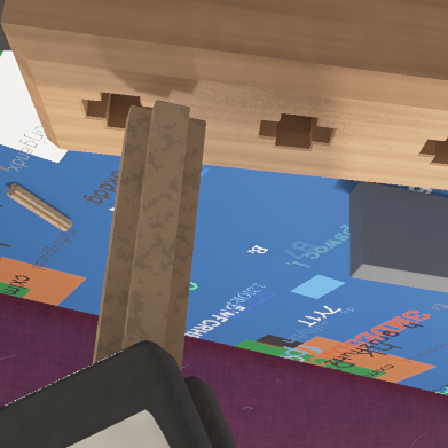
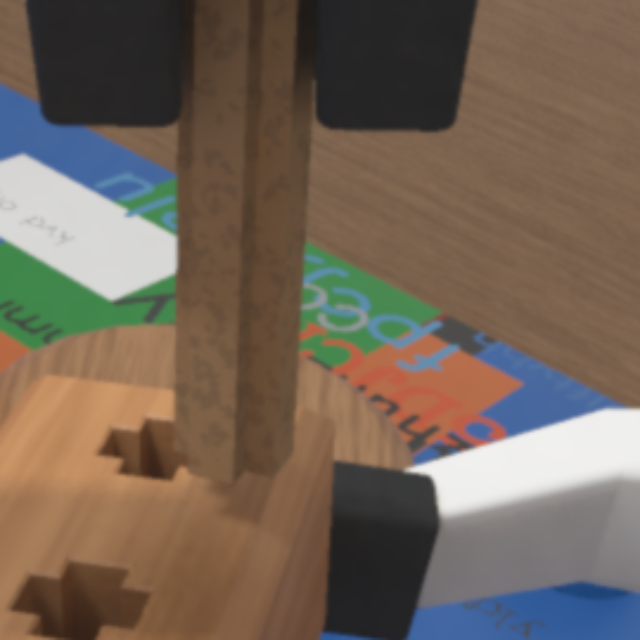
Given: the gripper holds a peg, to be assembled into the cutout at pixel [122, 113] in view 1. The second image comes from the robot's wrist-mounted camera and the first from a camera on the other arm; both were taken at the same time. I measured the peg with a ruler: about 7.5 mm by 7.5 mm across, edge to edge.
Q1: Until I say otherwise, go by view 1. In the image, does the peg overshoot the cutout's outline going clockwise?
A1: Yes.
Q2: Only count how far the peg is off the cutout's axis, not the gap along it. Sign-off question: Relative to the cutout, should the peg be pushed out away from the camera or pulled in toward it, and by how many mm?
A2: Out away from the camera, 7.4 mm
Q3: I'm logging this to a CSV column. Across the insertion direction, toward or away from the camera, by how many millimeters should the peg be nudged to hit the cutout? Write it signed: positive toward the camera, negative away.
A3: -7.4
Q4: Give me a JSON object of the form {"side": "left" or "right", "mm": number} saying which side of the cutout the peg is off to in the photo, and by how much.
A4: {"side": "right", "mm": 4.5}
